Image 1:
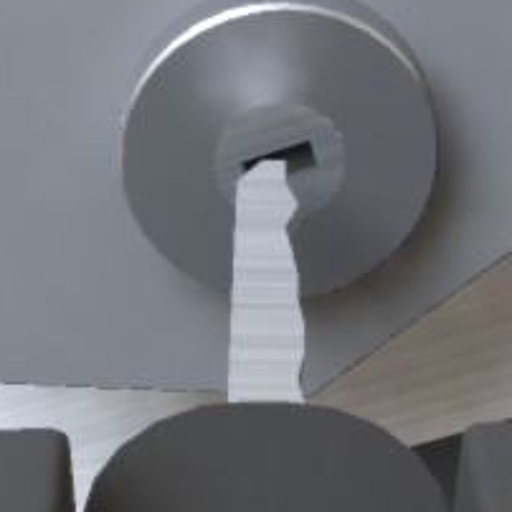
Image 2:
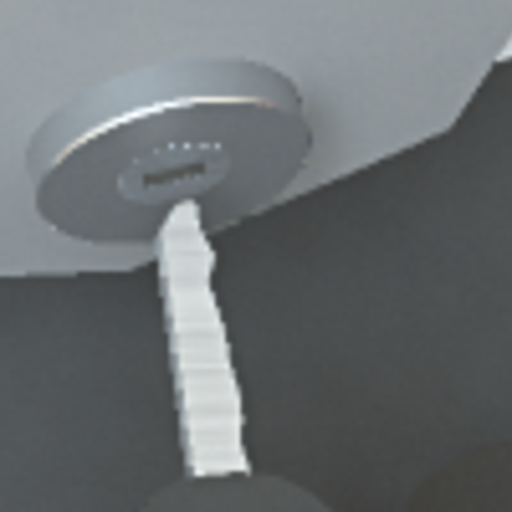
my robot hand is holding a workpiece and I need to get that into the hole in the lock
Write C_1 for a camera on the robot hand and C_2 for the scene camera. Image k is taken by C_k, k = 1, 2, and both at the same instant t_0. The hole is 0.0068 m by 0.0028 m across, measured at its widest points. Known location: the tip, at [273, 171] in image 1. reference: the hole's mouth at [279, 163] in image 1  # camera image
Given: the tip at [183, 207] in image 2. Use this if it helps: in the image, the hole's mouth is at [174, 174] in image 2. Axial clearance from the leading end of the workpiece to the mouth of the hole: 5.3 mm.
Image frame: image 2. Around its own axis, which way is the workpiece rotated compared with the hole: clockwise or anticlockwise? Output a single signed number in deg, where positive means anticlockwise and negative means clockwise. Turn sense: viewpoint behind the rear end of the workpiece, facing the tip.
-19
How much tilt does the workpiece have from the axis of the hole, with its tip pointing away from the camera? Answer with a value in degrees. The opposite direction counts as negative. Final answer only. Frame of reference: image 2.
-10
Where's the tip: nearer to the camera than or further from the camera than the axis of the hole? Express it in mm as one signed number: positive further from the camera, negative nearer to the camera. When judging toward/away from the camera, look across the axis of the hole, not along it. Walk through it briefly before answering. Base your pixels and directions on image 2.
Image 2: tip at [183, 207], hole at [174, 174]
Image 1: tip at [273, 171], hole at [279, 163]
Let g be the gap along the axis, d the offset away from image 2's camera, and s the offset to the right in image 2
s ≈ 0.0 mm
In image 2 it looks 3.7 mm out along the axis: 0.89 g + 0.46 d = 3.7
In image 1 it looks 0.6 mm out along the axis: 0.46 g + 0.85 d - 0.26 s = 0.6
Solving: g = 5.3 mm, d = -2.1 mm
So: -2.1
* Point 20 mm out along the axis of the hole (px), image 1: [288, 274]
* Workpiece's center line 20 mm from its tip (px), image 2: [207, 384]
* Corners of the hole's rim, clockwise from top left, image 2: [142, 175], [204, 160], [206, 172], [144, 187]
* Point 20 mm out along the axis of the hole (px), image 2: [217, 334]
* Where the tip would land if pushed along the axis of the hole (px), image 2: [172, 165]
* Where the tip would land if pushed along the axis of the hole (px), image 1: [271, 144]
